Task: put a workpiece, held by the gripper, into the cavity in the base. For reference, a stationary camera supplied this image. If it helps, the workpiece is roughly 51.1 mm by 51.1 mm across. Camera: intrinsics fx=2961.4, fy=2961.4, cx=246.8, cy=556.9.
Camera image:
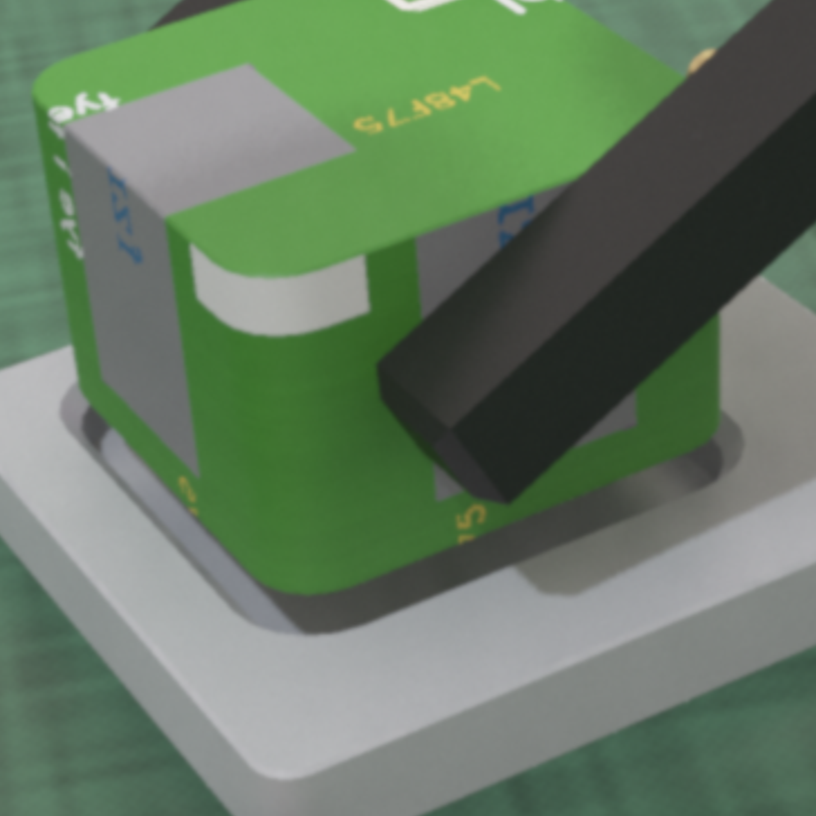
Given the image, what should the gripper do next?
It's lined up and straight, so guide it straight in.
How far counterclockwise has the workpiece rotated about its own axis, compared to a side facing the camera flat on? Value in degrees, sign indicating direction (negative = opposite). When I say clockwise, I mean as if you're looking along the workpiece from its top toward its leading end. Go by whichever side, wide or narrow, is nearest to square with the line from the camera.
27
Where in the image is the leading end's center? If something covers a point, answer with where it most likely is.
(390, 399)
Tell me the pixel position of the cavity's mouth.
(391, 422)
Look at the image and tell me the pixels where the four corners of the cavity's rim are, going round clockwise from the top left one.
(55, 392), (479, 239), (753, 453), (287, 641)
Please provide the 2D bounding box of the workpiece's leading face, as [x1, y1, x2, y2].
[57, 220, 749, 614]
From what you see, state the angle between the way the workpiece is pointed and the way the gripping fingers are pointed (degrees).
63°
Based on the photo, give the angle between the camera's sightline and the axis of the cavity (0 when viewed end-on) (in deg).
57°
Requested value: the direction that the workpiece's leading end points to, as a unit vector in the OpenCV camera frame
[0.10, 0.81, 0.58]
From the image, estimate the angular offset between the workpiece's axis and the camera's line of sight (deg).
57°
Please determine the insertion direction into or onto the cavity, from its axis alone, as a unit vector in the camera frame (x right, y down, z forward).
[0.10, 0.81, 0.58]
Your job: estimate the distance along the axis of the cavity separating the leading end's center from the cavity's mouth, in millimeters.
2.8 mm
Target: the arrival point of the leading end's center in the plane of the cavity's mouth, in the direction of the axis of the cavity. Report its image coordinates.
(392, 422)
